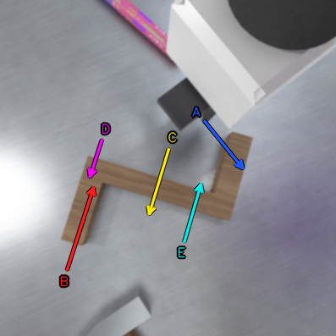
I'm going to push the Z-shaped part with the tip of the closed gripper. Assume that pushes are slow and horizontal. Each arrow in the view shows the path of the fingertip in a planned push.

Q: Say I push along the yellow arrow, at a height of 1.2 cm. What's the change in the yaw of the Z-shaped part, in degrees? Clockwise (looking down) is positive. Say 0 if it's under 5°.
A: 0
